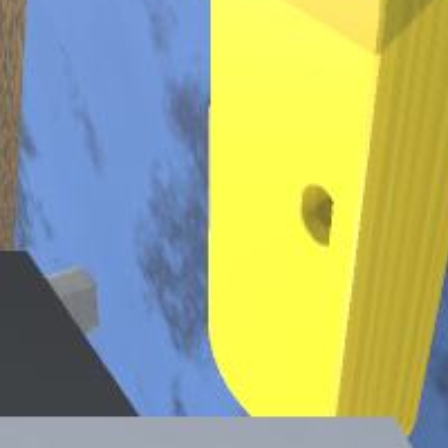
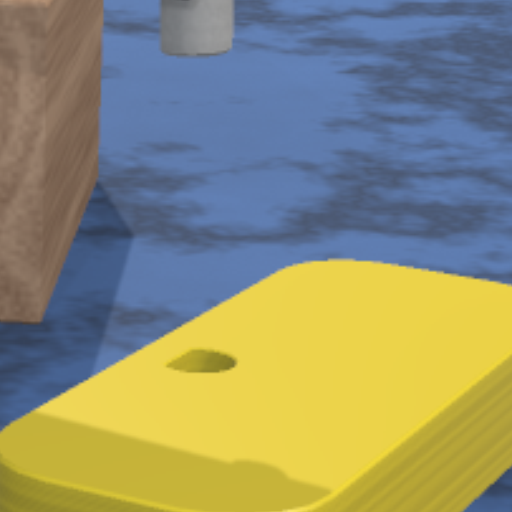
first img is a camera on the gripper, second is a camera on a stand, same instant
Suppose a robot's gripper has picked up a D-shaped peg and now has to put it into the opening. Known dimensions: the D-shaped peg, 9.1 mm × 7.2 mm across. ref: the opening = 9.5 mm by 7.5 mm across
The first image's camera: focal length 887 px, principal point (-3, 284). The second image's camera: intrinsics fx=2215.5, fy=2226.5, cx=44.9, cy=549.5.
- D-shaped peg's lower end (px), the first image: (90, 297)
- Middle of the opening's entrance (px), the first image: (318, 215)
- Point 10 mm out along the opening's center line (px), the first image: (258, 234)
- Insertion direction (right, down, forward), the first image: [0.94, -0.29, 0.19]
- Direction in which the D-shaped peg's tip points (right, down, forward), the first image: [0.93, -0.29, 0.23]
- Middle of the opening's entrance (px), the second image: (197, 360)
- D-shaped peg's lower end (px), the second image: (193, 50)
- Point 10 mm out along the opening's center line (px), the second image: (201, 282)
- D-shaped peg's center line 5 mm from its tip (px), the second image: (194, 7)
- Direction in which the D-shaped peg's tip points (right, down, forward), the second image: [0.02, 0.92, 0.39]
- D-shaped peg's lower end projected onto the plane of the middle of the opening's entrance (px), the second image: (179, 356)
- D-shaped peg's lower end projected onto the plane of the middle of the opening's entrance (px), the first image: (329, 222)
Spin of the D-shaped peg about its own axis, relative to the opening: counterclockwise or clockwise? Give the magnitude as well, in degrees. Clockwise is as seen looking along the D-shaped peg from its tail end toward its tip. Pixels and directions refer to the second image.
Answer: 0 deg
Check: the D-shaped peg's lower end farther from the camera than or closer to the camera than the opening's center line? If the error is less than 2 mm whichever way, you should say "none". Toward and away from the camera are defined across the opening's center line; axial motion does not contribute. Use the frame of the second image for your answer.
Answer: none
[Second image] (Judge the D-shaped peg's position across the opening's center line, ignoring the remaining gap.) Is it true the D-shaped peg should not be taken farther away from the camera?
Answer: Yes
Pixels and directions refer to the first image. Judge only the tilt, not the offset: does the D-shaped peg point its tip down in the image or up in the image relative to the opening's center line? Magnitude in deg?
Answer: 1 deg up
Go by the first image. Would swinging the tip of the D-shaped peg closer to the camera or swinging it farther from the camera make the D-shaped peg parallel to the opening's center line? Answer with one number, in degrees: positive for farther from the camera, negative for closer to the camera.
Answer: -2
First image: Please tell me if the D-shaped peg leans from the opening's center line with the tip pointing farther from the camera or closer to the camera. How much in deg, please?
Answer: 2 deg farther
